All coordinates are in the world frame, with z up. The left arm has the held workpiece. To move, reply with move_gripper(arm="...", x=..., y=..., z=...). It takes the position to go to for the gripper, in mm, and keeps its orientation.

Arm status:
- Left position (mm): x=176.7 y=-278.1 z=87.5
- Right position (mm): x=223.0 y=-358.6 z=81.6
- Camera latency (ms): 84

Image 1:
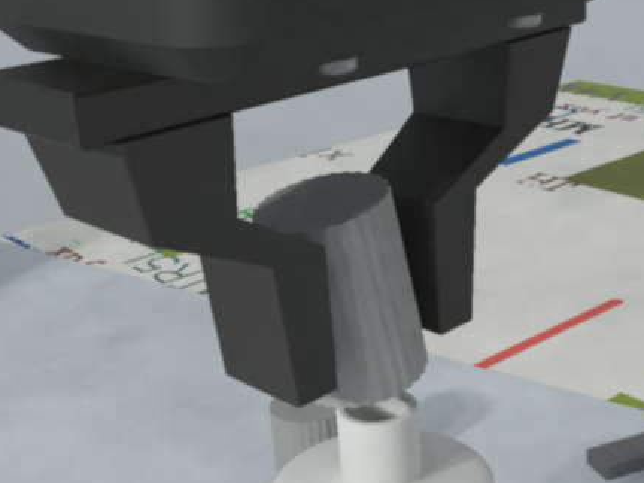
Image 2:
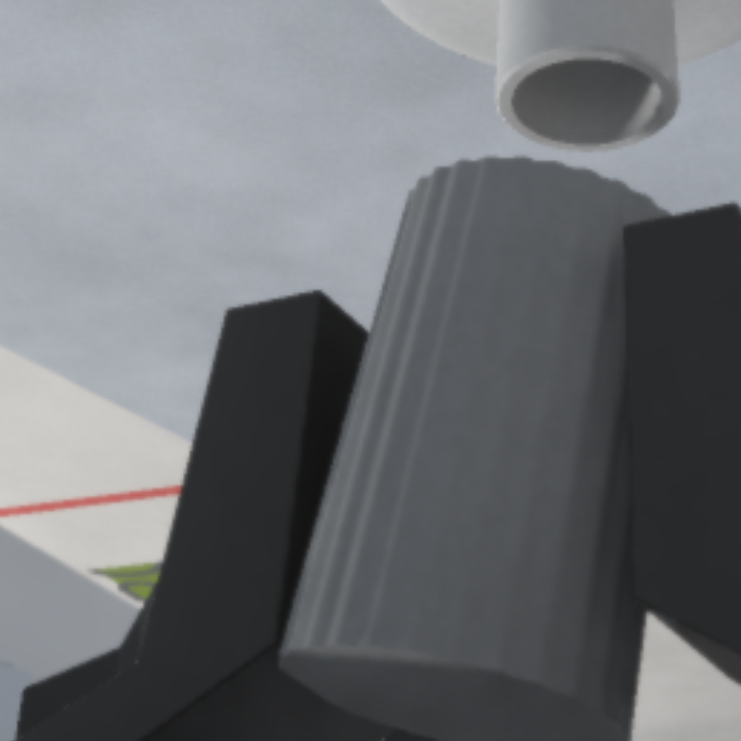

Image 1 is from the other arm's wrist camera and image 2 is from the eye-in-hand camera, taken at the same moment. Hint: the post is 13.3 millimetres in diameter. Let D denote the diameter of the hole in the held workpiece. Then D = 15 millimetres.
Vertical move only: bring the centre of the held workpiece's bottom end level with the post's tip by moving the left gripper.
move_gripper(arm="left", x=176.7, y=-278.1, z=78.9)
